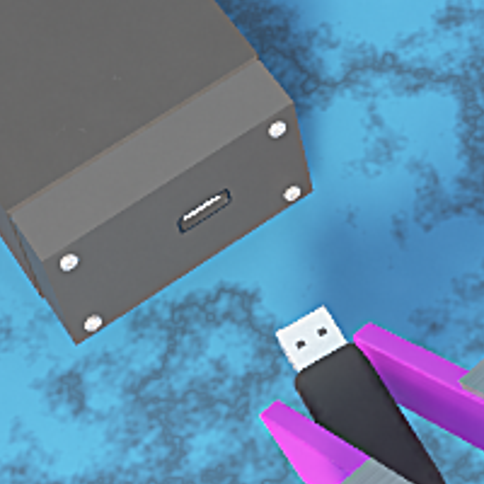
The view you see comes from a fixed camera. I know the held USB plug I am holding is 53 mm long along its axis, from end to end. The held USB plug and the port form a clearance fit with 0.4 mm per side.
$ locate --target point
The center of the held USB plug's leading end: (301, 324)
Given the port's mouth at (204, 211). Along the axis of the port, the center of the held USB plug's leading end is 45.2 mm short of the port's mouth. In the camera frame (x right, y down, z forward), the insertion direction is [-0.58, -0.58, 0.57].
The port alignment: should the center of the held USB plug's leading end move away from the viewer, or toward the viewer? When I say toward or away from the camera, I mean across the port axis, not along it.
Away
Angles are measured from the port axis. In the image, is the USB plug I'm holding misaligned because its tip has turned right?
Yes
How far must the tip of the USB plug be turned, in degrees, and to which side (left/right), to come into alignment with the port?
5 degrees, left
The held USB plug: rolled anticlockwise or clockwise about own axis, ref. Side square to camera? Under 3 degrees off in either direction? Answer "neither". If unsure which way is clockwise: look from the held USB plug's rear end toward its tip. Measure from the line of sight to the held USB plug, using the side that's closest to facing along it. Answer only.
Clockwise
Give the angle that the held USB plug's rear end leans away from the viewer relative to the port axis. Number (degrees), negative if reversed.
-7
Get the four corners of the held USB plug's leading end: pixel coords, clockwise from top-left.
(275, 332), (323, 304), (327, 315), (279, 343)
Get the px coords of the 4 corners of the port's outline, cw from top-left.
(179, 220), (225, 190), (229, 202), (182, 231)
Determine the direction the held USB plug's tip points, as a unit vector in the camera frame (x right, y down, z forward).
[-0.49, -0.56, 0.67]
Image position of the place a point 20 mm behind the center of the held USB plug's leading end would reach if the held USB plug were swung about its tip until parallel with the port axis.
(353, 393)
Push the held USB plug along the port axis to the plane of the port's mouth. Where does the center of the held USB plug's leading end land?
(193, 179)
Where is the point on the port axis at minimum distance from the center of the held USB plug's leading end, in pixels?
(311, 354)
